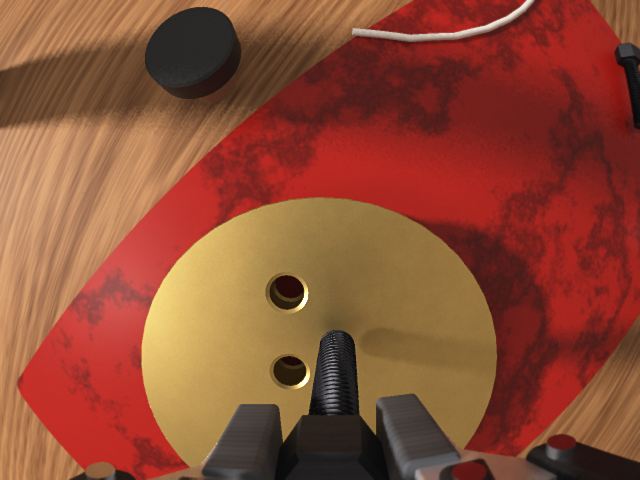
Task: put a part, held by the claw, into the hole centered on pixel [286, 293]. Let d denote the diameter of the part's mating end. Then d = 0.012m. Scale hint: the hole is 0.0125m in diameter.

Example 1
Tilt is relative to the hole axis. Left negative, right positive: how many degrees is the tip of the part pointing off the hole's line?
5°

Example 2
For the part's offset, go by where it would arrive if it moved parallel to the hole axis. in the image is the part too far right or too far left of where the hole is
too far right

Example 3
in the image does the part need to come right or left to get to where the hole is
left

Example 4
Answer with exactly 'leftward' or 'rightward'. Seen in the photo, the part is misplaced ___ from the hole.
rightward

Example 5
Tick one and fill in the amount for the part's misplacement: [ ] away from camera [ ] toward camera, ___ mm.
Away from camera, 15.5 mm

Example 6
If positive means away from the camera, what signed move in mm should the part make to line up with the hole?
-15.5 mm

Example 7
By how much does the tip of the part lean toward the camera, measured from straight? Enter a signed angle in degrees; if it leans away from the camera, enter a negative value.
6°

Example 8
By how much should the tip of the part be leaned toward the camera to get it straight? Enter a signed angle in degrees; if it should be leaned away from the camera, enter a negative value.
-6°
